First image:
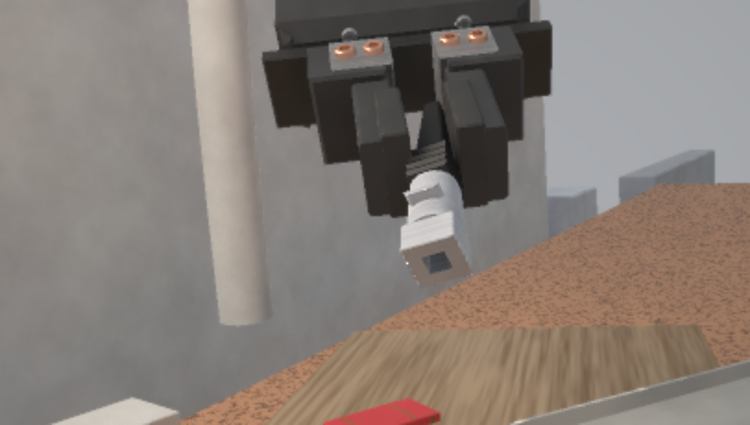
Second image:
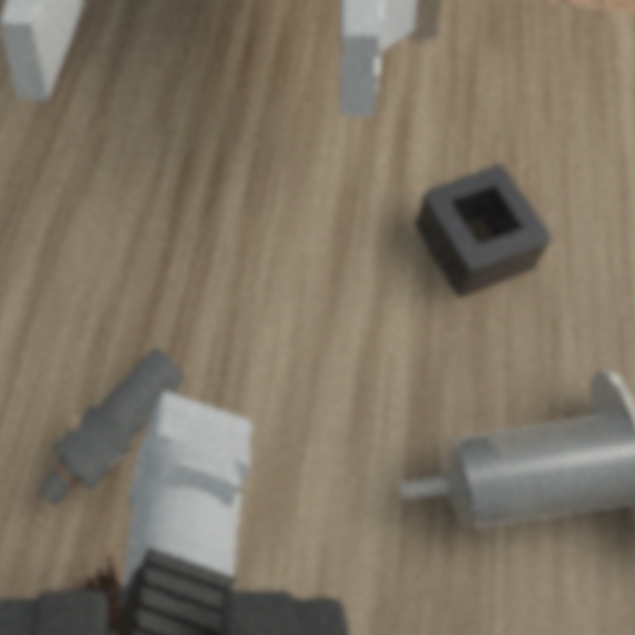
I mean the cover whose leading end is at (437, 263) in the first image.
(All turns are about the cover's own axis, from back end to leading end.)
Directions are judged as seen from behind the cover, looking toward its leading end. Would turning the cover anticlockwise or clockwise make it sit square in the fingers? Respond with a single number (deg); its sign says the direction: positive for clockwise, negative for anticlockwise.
-17
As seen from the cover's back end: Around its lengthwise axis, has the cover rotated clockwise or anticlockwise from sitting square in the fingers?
Clockwise
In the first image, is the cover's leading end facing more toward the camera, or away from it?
Toward
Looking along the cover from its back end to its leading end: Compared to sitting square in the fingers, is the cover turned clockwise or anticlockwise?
Clockwise
